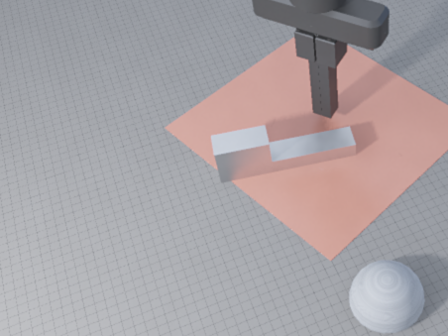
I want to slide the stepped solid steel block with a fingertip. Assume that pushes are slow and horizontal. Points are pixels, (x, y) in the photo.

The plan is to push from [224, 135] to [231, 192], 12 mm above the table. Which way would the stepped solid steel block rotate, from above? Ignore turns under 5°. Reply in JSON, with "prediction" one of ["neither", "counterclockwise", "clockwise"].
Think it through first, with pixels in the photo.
In the photo, it goes mostly down.
The center of mass is at [269, 152].
The push's line passes left of the center of mass.
Pushing down, left of the center of mass, turns it counterclockwise.
Answer: {"prediction": "counterclockwise"}
